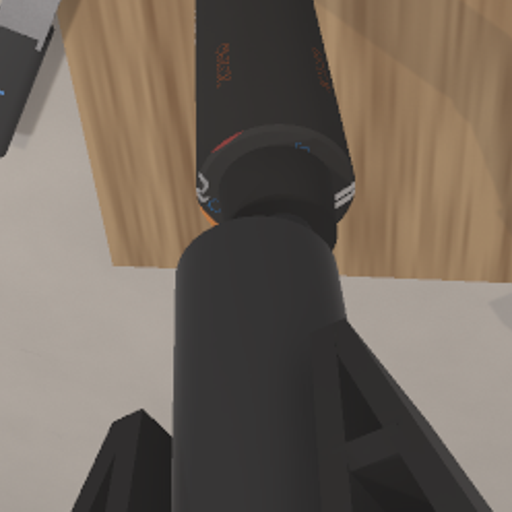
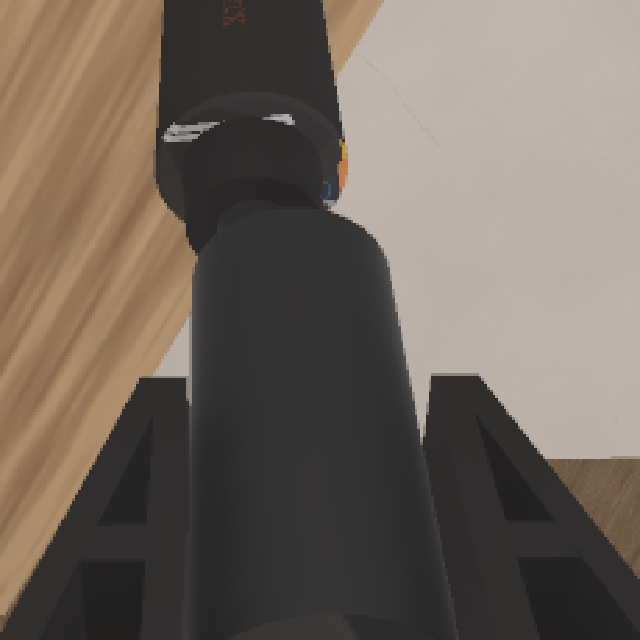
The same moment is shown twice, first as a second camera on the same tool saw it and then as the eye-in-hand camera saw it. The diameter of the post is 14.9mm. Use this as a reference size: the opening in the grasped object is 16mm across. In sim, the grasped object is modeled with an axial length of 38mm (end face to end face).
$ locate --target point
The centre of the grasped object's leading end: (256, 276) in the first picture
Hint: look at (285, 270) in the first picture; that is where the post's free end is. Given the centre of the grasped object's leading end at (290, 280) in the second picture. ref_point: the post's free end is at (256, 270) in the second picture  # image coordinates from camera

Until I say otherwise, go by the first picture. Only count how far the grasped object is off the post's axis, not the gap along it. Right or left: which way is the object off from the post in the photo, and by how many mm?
Left, 3 mm

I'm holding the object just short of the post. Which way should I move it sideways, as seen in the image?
Right.

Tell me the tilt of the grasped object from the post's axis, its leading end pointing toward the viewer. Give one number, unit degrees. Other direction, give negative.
0

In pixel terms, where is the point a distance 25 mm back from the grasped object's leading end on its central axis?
(272, 472)

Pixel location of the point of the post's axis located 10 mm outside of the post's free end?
(294, 338)

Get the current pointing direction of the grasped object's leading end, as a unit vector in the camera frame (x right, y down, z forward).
[-0.01, -0.49, 0.87]

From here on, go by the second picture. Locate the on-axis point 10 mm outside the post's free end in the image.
(260, 353)

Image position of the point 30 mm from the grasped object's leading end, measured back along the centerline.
(316, 583)

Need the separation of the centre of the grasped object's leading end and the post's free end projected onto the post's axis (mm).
0 mm

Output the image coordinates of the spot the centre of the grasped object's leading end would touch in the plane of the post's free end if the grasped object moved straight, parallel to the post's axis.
(290, 279)

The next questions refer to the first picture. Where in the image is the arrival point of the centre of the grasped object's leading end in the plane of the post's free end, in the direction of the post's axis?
(256, 275)

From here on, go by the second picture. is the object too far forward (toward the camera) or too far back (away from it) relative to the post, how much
too far back, 1 mm

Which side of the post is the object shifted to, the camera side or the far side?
The far side, 1 mm.
